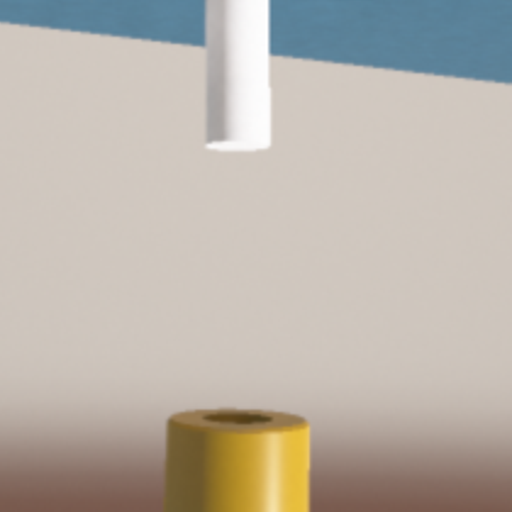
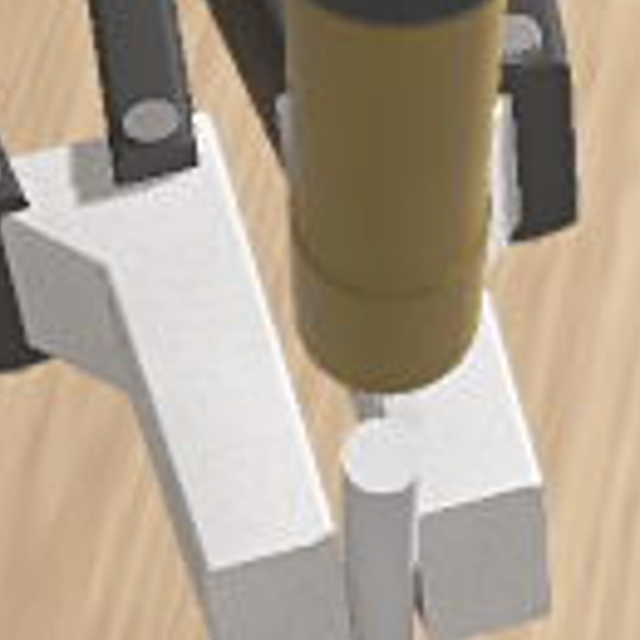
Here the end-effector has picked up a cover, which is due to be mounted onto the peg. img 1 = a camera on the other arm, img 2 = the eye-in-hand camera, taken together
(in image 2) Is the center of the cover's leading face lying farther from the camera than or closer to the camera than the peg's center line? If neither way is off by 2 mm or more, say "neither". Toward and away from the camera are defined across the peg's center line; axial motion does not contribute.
neither
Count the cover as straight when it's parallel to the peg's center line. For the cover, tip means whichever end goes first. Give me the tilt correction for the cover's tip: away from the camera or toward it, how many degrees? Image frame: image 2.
Toward the camera, 5°
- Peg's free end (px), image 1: (237, 145)
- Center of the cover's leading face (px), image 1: (238, 418)
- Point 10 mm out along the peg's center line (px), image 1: (237, 266)
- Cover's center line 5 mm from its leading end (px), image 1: (236, 483)
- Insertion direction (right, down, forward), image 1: [0.00, -0.96, 0.28]
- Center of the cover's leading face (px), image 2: (386, 306)
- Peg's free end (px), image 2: (382, 455)
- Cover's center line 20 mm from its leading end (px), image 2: (390, 171)
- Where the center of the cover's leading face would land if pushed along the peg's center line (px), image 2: (383, 456)
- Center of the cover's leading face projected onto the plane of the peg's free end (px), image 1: (237, 146)
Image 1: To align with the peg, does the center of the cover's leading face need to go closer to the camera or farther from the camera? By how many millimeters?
0 mm
